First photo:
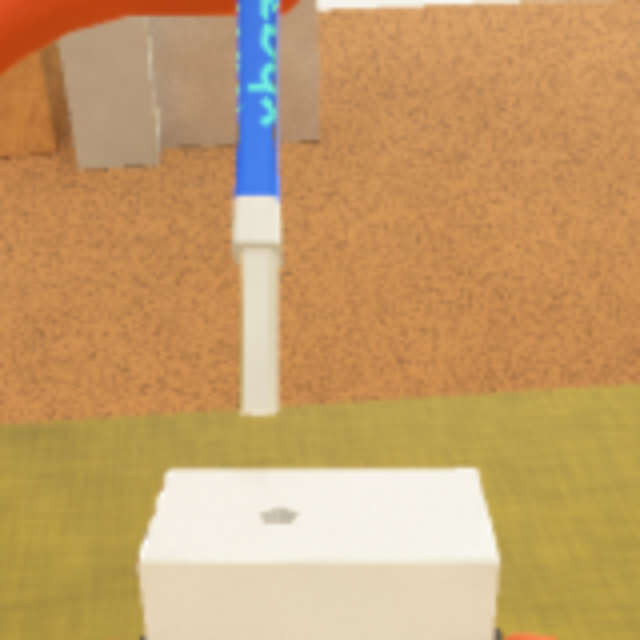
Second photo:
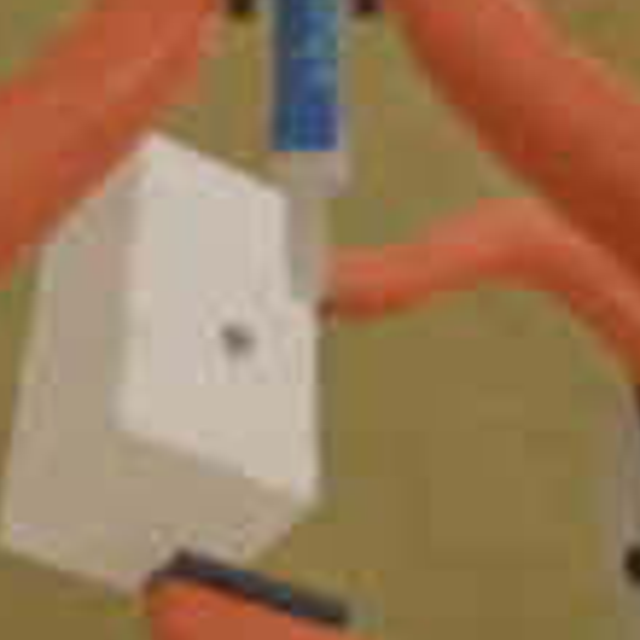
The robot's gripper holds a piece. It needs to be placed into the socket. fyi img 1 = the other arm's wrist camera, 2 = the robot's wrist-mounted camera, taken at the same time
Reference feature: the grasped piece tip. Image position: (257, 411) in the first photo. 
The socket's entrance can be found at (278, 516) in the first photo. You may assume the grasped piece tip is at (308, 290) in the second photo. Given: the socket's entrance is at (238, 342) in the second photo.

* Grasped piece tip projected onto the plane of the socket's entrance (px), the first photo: (262, 517)

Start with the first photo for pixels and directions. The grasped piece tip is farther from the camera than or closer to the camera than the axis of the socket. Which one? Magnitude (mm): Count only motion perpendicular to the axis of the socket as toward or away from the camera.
Closer, 0.2 mm
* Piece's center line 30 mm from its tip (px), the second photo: (304, 21)
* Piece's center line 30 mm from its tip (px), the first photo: (258, 83)

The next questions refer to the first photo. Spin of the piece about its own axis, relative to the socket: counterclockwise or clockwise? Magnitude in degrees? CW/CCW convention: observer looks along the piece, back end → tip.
Hard to tell from this view: somewhere between 29 deg clockwise and 10 deg counterclockwise. A closer look or another angle would help.
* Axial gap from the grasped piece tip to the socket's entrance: 10.6 mm
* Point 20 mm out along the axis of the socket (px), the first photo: (270, 305)
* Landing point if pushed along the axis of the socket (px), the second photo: (240, 357)

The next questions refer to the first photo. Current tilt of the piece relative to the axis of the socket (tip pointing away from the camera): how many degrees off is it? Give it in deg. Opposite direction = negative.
-35
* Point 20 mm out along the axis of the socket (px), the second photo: (369, 212)

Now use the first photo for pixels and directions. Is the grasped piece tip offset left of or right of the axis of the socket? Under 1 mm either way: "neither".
Left

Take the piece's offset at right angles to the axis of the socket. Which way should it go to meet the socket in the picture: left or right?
Right
